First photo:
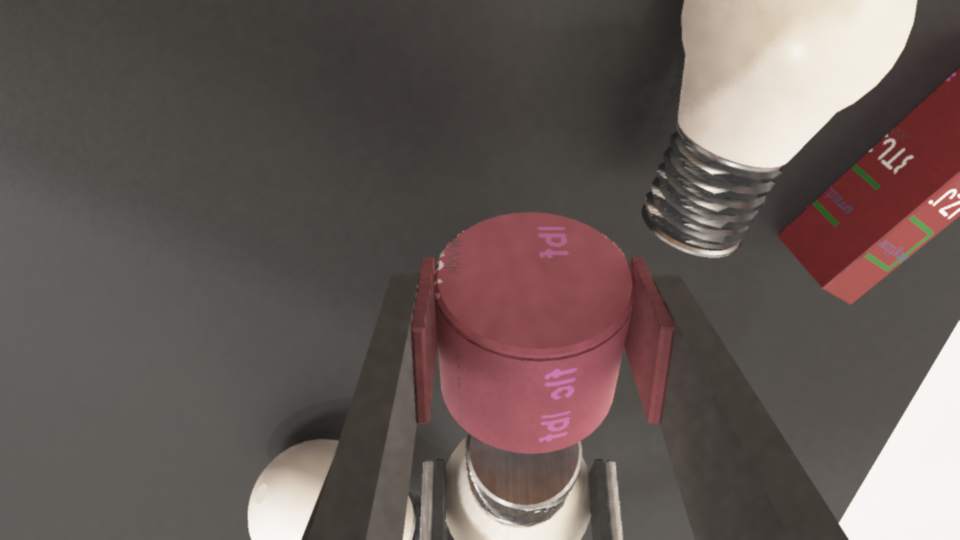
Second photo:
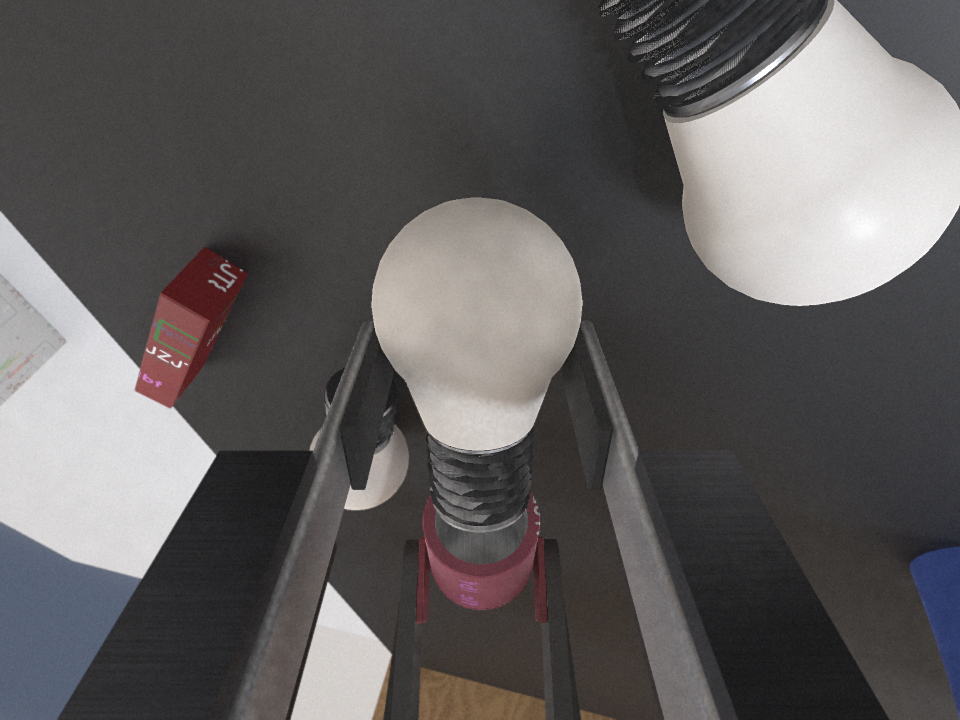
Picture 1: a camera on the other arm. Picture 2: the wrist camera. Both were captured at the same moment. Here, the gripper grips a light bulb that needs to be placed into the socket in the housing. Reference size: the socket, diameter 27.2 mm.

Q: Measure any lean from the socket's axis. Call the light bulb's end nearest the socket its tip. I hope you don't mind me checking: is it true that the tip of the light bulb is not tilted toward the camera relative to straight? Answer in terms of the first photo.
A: No
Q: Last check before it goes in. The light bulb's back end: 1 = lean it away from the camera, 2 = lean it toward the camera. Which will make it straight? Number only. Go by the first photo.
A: 2
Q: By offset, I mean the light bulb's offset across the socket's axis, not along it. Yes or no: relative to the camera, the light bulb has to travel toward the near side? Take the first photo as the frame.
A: No
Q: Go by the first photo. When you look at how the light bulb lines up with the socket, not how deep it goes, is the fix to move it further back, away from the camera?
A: Yes
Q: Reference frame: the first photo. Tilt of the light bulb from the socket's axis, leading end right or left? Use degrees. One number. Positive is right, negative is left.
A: 1
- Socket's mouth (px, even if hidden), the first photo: (527, 378)
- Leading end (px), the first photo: (524, 448)
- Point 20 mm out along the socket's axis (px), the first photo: (523, 434)
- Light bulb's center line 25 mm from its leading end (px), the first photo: (520, 472)
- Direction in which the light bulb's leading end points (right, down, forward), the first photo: [-0.01, -0.46, -0.89]
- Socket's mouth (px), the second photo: (481, 517)
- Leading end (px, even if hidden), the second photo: (480, 496)
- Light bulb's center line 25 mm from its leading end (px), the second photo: (479, 417)
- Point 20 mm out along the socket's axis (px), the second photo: (481, 483)
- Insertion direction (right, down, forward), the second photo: [0.00, 0.67, 0.74]
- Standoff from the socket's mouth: 19.9 mm
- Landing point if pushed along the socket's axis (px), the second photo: (481, 529)
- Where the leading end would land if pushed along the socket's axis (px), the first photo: (528, 392)
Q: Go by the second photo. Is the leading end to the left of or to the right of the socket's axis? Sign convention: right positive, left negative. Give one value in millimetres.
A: -0.1
